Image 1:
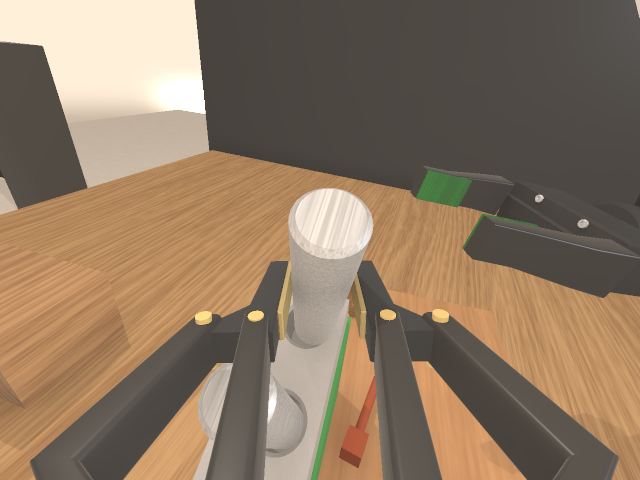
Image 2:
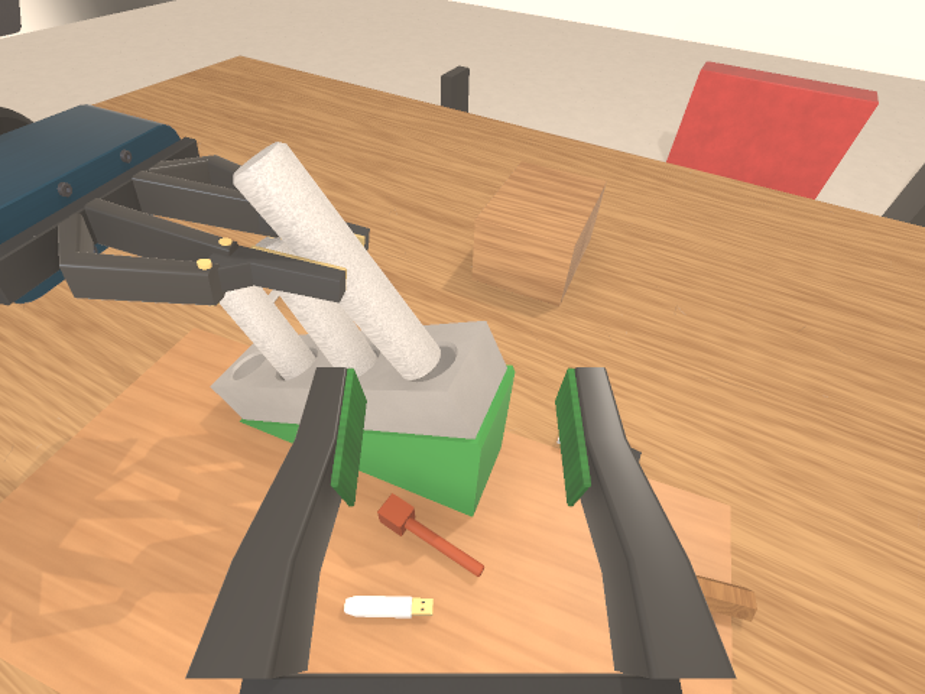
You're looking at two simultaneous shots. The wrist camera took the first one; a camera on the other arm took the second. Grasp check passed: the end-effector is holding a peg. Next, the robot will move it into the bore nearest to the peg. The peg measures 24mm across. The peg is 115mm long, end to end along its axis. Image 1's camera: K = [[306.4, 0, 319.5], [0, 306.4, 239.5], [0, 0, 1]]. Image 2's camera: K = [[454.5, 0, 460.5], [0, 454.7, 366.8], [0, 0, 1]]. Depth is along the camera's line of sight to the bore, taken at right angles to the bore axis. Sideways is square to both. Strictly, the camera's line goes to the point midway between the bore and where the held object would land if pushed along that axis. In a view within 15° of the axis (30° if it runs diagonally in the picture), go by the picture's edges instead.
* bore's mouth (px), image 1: (307, 322)
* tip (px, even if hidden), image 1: (314, 324)
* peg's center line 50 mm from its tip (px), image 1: (319, 296)
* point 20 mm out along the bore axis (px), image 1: (304, 310)
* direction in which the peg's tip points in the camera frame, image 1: [-0.06, 0.50, 0.86]
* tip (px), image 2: (422, 364)
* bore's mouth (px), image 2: (430, 360)
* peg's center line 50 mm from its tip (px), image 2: (364, 292)
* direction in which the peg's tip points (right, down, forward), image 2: [0.47, 0.63, 0.62]
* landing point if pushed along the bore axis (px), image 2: (424, 367)
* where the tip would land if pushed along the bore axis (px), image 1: (314, 326)
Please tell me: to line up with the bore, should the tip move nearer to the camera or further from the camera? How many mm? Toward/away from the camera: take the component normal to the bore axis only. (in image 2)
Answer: further, 3 mm
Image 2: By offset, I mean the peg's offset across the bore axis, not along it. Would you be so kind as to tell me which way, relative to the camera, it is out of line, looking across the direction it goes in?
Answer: Toward the camera
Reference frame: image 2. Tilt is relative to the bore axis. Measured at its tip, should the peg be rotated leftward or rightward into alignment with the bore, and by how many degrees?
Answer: Leftward, 7°
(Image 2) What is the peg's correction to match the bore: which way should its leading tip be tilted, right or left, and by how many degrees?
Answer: Left, 7 degrees
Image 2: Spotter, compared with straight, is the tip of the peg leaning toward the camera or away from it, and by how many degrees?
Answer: Away from the camera, 2°
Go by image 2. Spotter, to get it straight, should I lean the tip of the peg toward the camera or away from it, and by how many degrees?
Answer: Toward the camera, 2°
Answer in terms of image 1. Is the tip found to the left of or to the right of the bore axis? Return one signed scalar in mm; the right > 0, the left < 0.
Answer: 4
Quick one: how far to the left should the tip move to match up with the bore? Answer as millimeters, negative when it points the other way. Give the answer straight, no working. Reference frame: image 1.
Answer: 4
